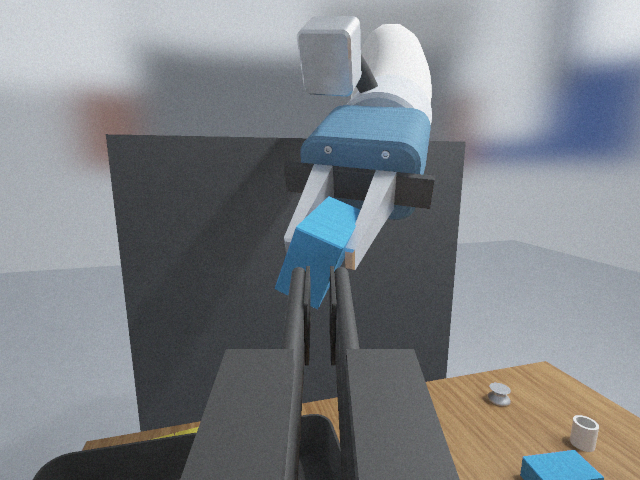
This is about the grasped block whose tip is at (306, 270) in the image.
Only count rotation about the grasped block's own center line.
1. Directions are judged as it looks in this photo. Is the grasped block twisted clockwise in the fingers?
yes
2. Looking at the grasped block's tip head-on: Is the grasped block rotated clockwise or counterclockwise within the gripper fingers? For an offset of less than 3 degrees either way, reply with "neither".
clockwise
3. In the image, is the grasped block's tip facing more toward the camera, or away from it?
toward
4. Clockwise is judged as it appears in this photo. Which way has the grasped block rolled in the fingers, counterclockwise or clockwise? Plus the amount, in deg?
17 degrees clockwise
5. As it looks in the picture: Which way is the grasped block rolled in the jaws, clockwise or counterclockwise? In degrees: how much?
17 degrees clockwise
